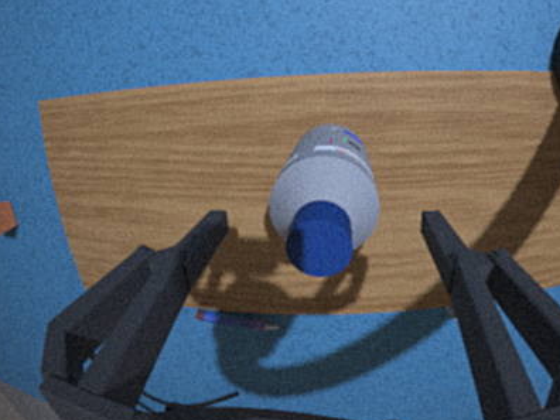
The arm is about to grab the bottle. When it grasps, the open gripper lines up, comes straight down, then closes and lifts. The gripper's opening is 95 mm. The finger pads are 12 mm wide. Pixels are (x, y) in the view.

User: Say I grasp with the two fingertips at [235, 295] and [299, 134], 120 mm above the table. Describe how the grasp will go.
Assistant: The fingers miss it, and close on air.
